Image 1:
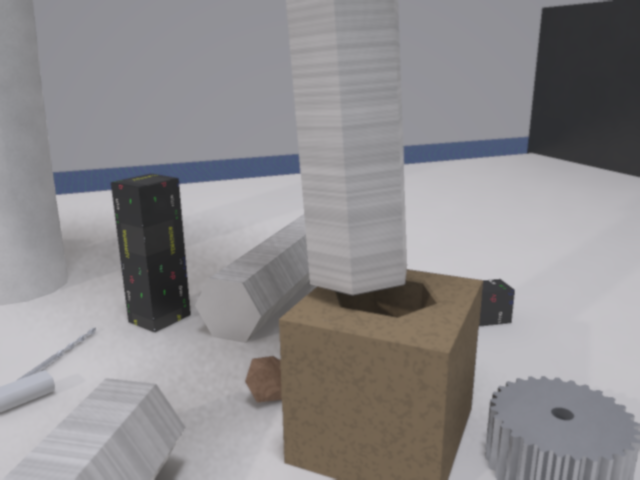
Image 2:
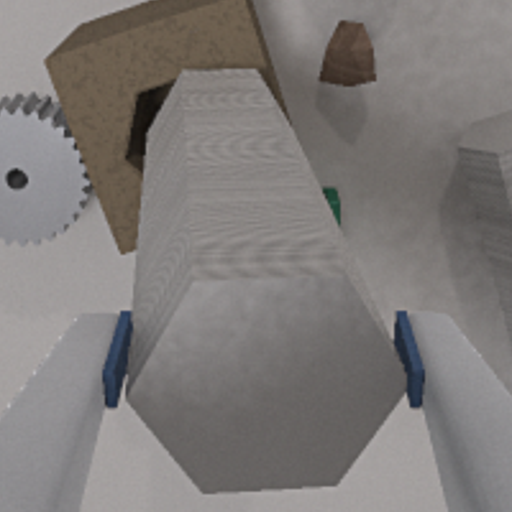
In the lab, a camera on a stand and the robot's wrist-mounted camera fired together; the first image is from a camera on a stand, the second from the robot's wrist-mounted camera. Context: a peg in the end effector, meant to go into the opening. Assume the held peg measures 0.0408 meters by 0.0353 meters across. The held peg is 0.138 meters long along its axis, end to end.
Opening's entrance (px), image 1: (384, 293)
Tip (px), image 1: (359, 274)
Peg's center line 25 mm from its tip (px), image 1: (356, 211)
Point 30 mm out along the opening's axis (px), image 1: (386, 218)
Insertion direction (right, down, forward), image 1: [0.01, 0.95, 0.31]
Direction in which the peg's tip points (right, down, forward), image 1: [0.08, 0.96, 0.28]
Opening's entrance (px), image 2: (191, 139)
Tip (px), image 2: (220, 130)
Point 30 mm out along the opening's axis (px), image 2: (185, 173)
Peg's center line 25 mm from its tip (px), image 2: (225, 156)
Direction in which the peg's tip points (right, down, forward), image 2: [-0.10, -0.45, 0.89]
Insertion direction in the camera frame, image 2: [-0.02, -0.46, 0.89]
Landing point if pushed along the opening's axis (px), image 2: (220, 123)
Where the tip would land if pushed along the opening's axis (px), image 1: (359, 291)
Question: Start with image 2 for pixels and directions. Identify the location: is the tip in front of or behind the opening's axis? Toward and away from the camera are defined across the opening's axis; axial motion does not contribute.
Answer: In front
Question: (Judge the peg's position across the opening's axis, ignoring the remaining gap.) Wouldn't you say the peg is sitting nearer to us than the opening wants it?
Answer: Yes
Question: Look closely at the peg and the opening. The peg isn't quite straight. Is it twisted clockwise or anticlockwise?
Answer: clockwise
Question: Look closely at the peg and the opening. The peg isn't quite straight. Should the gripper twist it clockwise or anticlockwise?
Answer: anticlockwise
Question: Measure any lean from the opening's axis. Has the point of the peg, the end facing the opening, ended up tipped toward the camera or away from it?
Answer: Away from it
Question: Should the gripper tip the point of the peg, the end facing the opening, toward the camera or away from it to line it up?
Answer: Toward the camera
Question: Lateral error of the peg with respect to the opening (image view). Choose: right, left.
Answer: Right
